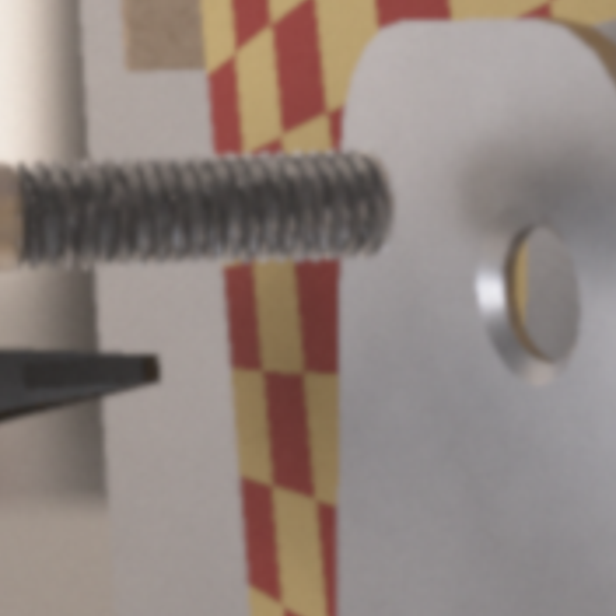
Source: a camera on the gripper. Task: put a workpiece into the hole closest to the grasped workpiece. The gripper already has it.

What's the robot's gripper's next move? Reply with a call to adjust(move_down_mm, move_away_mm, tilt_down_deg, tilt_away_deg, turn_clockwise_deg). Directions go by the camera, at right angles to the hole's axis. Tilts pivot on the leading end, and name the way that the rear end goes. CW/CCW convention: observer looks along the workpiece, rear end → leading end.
adjust(9.6, -11.2, -1, 2, 0)
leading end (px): (370, 202)
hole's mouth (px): (525, 293)
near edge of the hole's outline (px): (566, 296)
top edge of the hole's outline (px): (519, 225)
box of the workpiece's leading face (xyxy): [346, 150, 397, 256]
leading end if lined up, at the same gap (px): (427, 295)
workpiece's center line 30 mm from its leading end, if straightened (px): (97, 207)
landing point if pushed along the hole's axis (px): (458, 201)
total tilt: 2 degrees
